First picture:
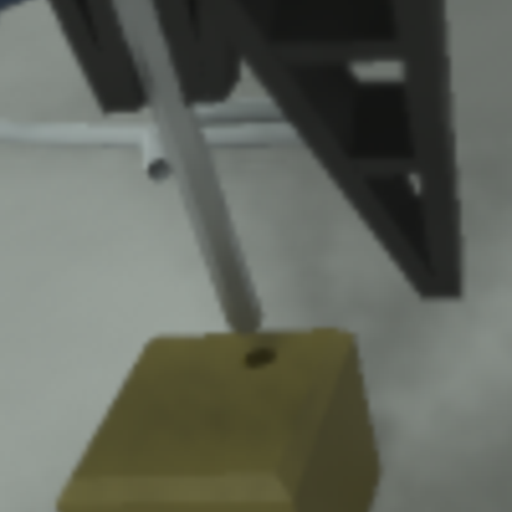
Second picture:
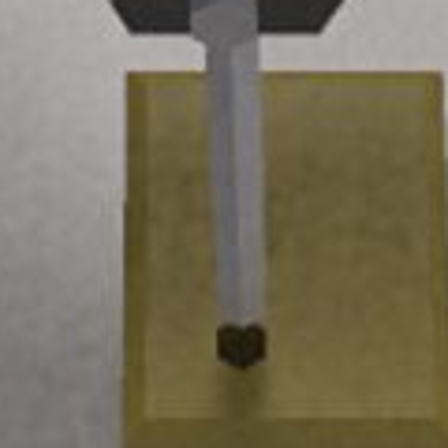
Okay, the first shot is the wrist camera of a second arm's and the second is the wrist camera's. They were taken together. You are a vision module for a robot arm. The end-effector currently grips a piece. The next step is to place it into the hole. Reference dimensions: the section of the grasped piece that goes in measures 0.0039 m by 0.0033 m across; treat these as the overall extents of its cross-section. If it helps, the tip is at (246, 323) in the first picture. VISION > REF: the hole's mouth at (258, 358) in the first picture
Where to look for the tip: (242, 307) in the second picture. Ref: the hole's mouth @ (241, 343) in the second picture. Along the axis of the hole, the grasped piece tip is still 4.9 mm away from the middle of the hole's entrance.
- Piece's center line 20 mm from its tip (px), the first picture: (198, 184)
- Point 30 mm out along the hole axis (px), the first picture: (199, 95)
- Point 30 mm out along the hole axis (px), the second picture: (252, 197)
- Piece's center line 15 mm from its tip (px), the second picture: (237, 173)
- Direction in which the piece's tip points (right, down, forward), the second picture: [0.04, 0.64, 0.77]
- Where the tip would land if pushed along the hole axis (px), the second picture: (240, 328)
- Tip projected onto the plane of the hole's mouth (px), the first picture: (256, 364)
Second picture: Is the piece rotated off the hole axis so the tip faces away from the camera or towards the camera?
Towards
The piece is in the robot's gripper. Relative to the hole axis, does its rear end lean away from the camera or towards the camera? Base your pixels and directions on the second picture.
Away
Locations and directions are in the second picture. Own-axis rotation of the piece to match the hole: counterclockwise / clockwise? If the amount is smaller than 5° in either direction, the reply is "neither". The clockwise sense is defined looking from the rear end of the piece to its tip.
neither
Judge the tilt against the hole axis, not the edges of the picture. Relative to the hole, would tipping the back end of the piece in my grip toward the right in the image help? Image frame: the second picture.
Yes
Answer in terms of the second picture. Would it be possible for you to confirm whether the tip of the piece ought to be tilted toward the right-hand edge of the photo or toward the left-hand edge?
It ought to be tilted toward the left-hand edge.
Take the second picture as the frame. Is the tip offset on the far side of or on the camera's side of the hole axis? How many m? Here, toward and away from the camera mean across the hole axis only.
0.0011 m to the far side
